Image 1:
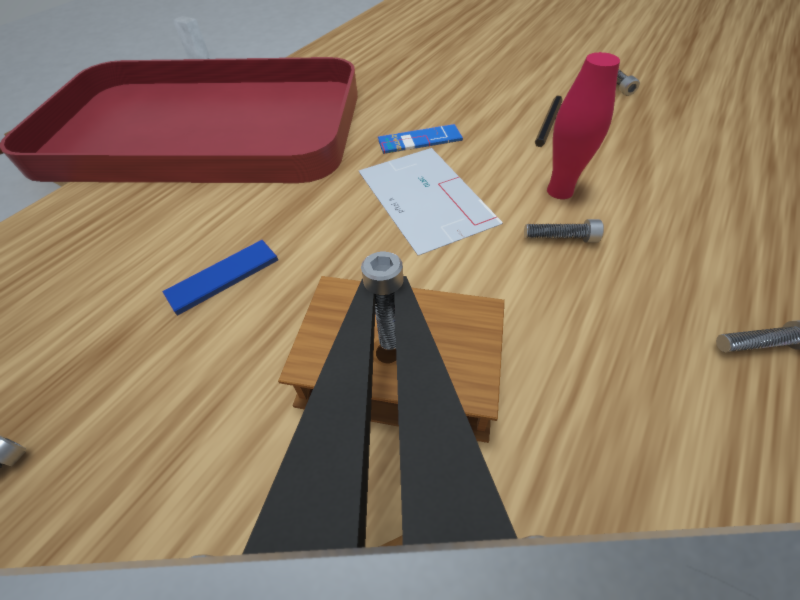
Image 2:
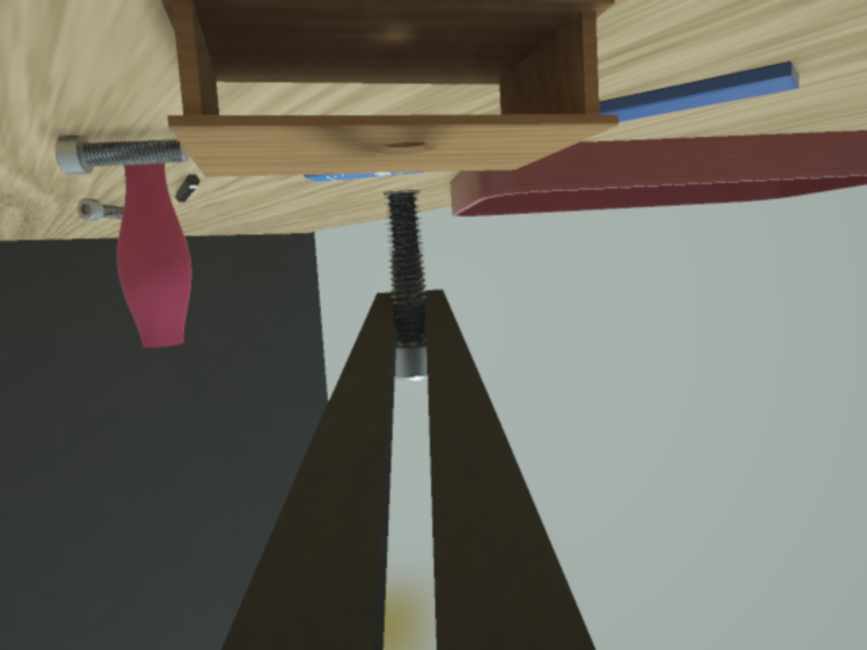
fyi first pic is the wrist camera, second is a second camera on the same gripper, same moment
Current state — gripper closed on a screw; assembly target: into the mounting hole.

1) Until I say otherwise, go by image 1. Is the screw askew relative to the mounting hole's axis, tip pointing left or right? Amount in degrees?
0°

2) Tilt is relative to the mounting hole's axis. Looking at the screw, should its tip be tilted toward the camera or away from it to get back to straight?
away

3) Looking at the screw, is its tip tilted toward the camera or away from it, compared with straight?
toward

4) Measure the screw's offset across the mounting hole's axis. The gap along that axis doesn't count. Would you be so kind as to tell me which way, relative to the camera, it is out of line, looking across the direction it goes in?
Toward the camera

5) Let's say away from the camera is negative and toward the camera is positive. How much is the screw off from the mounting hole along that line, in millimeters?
+1.3 mm

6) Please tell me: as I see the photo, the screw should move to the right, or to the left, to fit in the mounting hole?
To the left
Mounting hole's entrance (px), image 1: [387, 351]
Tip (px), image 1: [390, 341]
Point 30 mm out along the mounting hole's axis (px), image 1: [382, 303]
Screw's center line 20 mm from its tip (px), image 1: [386, 305]
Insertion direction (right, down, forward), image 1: [0.04, 0.61, 0.79]
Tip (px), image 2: [401, 190]
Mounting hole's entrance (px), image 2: [405, 148]
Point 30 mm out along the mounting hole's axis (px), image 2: [414, 293]
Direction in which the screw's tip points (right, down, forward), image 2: [-0.07, -0.98, -0.18]
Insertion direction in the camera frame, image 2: [-0.06, -0.99, -0.10]
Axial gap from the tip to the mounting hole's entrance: 8.7 mm
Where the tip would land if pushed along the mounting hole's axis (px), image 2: [398, 147]
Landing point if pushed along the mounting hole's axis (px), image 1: [391, 353]
